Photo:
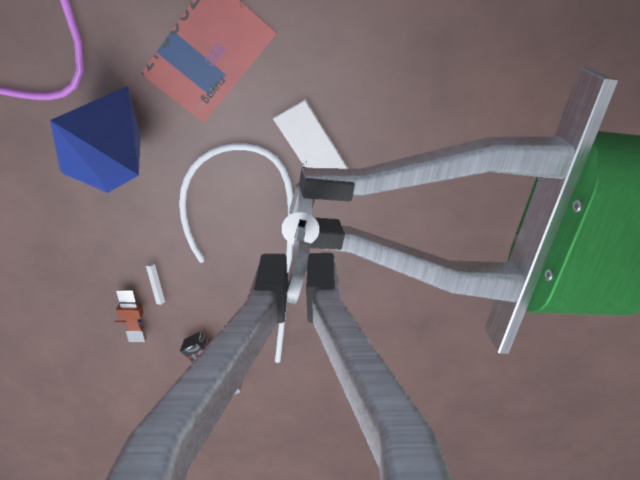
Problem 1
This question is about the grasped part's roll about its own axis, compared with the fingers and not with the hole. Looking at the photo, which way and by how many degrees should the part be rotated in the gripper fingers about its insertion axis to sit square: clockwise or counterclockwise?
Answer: counterclockwise, 17°

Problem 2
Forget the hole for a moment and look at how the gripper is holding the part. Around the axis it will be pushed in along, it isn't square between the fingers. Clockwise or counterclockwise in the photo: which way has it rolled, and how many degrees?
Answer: clockwise, 17 degrees
